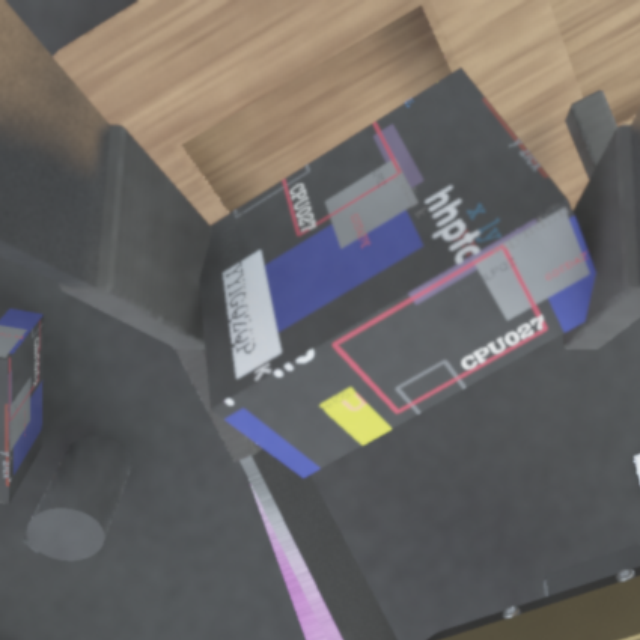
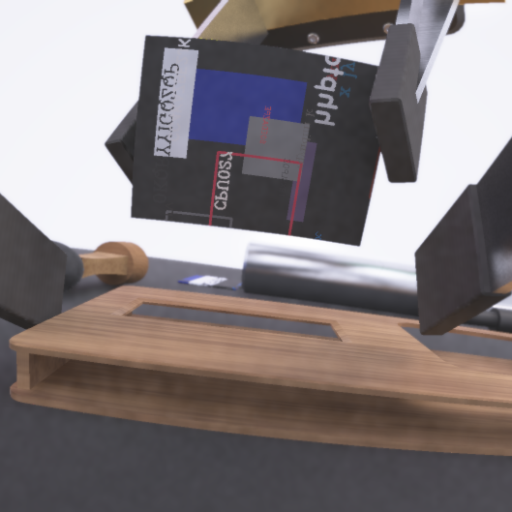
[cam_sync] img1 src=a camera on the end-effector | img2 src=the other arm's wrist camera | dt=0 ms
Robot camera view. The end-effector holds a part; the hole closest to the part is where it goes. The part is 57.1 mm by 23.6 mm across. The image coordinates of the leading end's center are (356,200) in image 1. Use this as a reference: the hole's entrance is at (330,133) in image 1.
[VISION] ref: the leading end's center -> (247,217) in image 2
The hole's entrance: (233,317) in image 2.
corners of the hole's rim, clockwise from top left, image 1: (180,145), (422,5), (474,122), (250,246)
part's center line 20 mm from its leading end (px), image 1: (381,260)
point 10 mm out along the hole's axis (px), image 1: (331,144)
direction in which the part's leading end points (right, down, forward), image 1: [-0.29, -0.69, 0.67]
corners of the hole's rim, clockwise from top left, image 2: (119,313), (143,299), (331,321), (344,340)
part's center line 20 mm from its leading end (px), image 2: (257,143)
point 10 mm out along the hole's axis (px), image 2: (237,282)
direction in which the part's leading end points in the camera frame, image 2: [-0.14, 0.85, 0.50]
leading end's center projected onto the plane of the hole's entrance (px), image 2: (234,322)
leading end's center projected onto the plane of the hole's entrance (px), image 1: (350,162)

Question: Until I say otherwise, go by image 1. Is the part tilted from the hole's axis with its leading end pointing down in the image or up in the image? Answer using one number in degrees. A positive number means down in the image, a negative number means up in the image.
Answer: -14.3

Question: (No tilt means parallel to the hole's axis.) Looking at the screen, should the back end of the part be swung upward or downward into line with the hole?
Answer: upward

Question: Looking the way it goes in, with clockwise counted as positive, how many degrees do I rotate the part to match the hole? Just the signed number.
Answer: +2.5

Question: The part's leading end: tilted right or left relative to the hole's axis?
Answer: left

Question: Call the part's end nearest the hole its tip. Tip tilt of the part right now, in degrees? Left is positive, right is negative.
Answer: +8.7°

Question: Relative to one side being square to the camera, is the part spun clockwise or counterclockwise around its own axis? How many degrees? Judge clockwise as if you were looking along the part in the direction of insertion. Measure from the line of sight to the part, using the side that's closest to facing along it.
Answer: 11.3° counterclockwise

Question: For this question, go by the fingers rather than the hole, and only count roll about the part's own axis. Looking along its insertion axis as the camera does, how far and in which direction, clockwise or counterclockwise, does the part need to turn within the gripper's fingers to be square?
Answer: It needs to turn 25.9° clockwise in the fingers.

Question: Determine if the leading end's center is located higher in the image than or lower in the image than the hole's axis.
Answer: lower

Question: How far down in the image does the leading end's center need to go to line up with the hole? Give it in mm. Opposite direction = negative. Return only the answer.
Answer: -6.5
